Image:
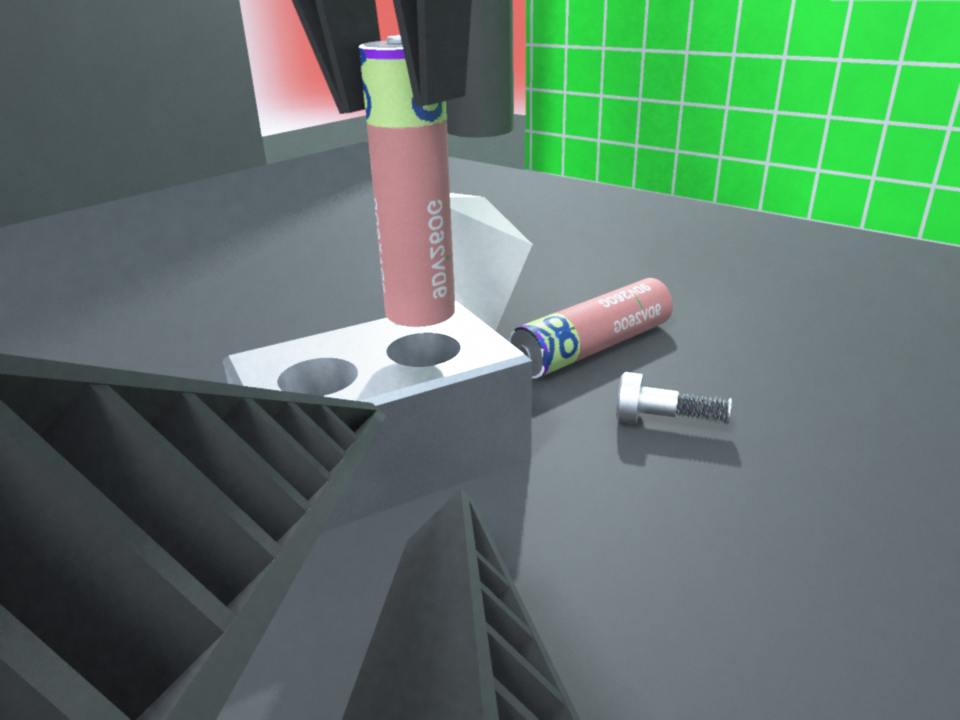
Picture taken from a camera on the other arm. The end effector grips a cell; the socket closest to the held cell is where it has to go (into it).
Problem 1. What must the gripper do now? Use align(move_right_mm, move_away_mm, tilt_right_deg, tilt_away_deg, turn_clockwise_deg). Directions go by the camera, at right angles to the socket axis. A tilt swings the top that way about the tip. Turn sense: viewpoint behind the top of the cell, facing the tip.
align(0.1, -0.1, 0, 0, 0)
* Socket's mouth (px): (423, 348)
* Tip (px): (420, 313)
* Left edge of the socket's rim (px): (386, 351)
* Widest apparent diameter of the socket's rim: 75 px
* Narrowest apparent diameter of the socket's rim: 35 px
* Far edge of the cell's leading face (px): (419, 299)
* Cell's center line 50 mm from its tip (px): (406, 114)
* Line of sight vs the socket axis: 63°
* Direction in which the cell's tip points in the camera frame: [0.03, 0.88, 0.48]
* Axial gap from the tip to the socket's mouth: 10.5 mm
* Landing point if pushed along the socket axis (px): (423, 348)
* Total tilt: 0°
